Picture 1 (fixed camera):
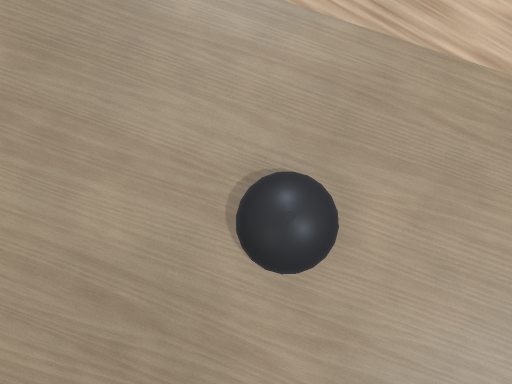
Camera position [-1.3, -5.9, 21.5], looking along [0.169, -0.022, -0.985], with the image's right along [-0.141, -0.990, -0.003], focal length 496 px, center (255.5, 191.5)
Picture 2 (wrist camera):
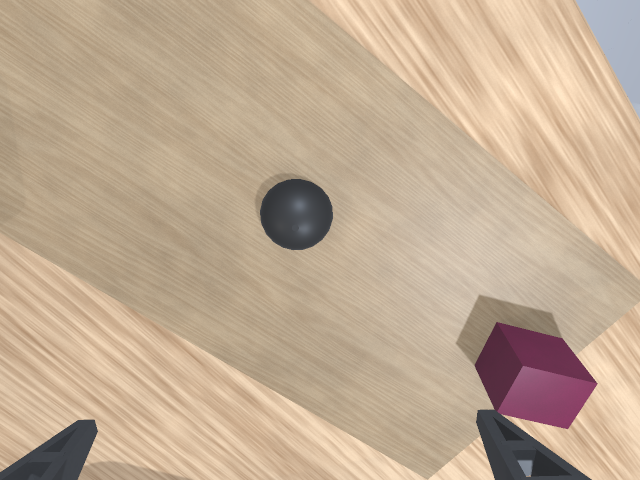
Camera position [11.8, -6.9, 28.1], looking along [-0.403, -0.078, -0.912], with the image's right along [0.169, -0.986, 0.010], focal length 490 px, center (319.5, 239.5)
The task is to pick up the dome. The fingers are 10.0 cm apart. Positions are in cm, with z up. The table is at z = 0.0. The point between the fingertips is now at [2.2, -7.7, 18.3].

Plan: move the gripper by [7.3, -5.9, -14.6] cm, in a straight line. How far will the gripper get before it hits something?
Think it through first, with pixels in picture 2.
Path of the gripper's tip: [286, 420] to [444, 97]
Height above the table: 18.3 cm to 3.6 cm
Nothing is in the way.
Answer: All the way
